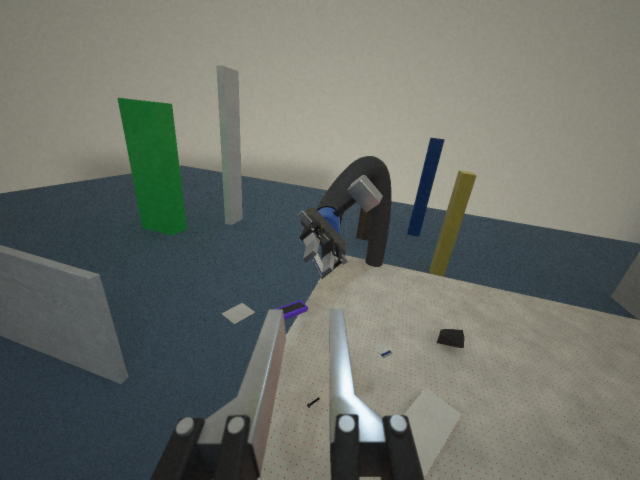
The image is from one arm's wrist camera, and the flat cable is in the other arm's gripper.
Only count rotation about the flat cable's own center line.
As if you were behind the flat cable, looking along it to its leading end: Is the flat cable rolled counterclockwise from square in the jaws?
yes
